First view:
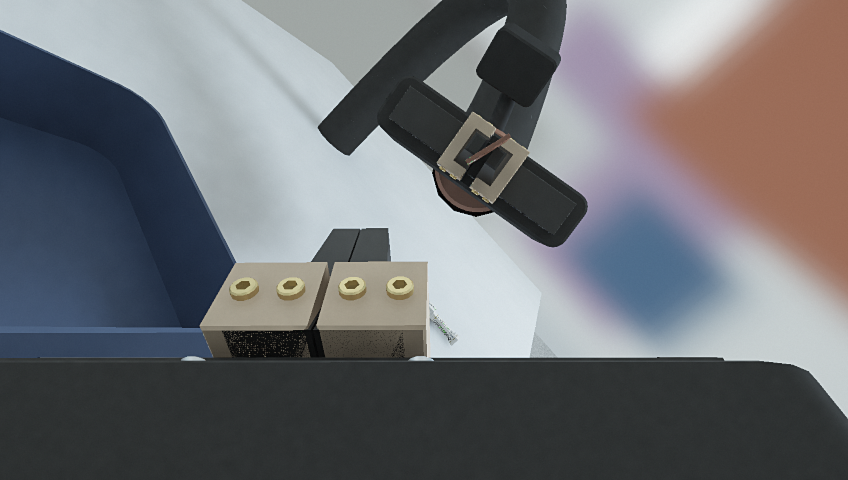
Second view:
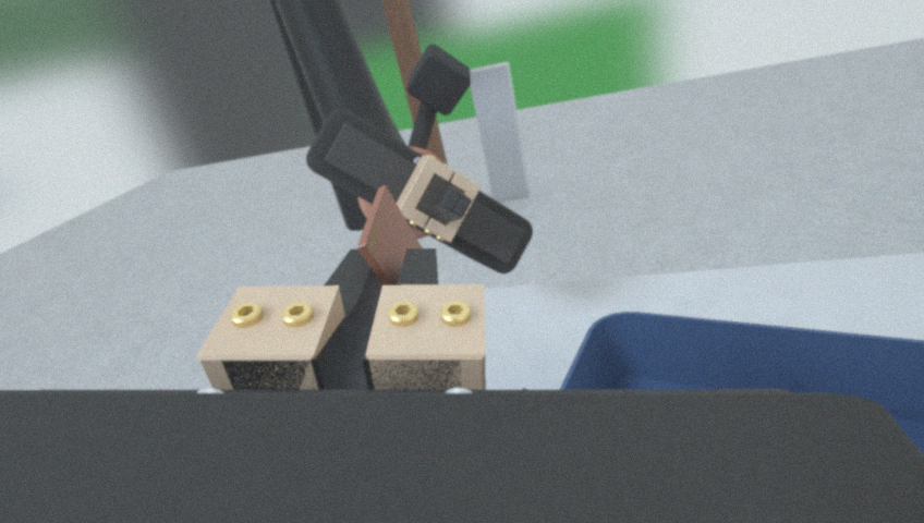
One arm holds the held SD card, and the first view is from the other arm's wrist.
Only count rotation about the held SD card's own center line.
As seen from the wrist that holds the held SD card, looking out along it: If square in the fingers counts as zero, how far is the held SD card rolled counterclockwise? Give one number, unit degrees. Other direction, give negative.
24
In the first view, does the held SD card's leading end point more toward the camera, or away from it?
toward
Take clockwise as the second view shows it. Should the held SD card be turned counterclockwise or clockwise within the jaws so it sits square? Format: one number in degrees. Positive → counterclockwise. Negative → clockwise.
-24
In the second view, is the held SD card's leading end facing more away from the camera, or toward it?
away
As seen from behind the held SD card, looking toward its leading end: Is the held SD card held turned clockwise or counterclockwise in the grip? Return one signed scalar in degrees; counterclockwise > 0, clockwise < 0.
24
